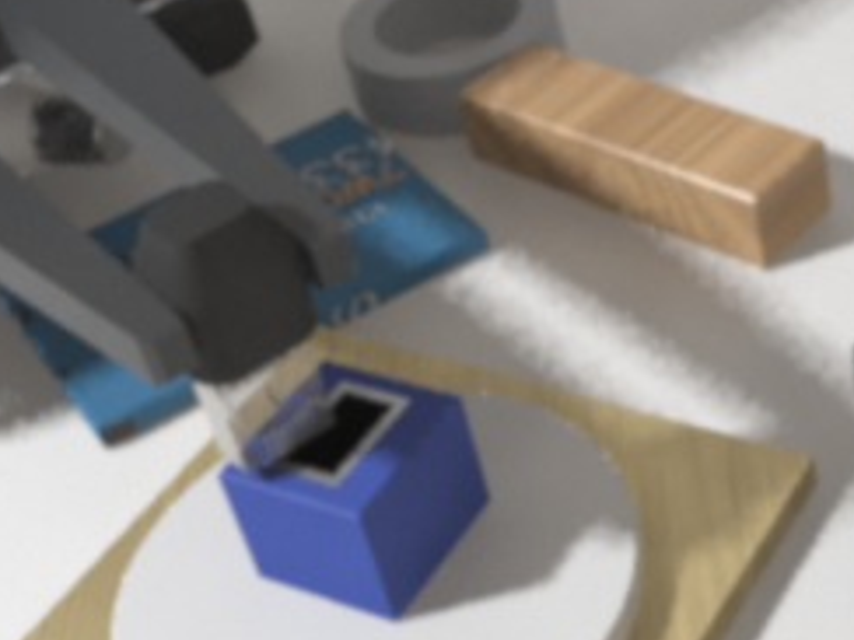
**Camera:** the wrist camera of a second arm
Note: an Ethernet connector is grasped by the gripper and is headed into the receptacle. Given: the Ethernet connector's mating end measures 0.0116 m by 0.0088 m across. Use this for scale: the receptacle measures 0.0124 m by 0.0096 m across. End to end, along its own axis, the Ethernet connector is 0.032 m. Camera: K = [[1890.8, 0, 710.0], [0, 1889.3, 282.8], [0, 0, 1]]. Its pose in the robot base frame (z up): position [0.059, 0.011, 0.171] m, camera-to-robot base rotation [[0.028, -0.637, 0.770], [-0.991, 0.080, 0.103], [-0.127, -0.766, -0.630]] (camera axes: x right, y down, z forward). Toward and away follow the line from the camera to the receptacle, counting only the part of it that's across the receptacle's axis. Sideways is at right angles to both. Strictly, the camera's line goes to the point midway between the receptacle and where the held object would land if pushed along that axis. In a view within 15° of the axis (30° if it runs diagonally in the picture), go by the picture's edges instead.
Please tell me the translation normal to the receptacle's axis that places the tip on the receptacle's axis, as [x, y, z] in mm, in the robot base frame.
[1.3, -6.6, 0.0]
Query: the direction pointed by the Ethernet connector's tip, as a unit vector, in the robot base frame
[-0.01, 0.01, -1.00]
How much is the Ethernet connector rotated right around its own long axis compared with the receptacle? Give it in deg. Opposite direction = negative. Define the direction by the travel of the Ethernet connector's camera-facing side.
-21.7
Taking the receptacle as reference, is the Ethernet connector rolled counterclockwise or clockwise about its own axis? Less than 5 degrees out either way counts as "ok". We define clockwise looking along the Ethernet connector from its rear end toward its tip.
clockwise
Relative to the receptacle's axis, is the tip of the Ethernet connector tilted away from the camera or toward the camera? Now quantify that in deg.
0.4 degrees toward
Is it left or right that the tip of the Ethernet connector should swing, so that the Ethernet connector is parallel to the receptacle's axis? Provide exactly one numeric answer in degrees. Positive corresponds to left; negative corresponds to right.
-0.8
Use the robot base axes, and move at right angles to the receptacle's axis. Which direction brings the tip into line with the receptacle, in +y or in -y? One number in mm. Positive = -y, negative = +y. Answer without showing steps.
6.6
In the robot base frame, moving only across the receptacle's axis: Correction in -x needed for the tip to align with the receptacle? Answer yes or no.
no
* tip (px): (277, 436)
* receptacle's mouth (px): (339, 432)
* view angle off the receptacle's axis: 49.4 degrees
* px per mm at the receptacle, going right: 9.0
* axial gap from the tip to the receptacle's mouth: 1.3 mm
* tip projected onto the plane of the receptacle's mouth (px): (280, 445)
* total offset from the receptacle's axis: 6.8 mm
